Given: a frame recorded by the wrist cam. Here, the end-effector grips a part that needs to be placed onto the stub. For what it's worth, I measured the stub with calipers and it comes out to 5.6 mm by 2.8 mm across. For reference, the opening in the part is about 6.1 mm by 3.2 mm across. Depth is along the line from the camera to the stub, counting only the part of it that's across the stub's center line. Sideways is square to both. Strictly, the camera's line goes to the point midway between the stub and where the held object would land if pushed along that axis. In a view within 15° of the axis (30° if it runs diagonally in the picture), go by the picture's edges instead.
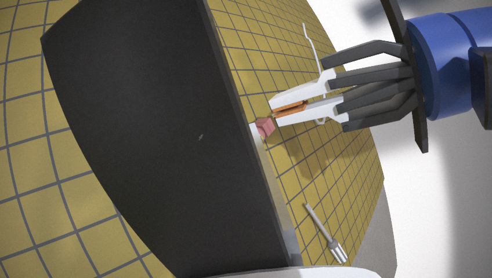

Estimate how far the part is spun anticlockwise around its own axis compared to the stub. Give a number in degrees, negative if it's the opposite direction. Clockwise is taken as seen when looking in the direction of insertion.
-4
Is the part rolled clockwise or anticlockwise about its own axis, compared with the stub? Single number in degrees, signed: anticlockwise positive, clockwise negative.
-4
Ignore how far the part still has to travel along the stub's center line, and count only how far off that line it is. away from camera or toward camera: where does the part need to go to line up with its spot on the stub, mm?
away from camera, 2 mm
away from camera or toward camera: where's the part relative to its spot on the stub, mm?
toward camera, 2 mm
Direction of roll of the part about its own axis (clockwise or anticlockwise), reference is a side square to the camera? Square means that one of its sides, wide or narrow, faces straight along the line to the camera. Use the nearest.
Clockwise
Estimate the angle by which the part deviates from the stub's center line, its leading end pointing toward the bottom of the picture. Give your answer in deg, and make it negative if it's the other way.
-9
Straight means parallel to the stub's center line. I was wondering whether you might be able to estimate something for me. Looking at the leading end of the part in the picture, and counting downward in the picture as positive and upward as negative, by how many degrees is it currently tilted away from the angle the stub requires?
-9°
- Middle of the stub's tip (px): (269, 117)
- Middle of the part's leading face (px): (266, 123)
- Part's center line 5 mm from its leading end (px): (263, 127)
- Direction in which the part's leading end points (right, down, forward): [0.59, -0.62, 0.52]
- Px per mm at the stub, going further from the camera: 0.9
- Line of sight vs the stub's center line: 46°
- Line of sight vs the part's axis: 52°
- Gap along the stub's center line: 8 mm
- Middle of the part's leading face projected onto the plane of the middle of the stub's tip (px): (273, 118)
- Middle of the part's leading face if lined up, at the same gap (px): (263, 121)
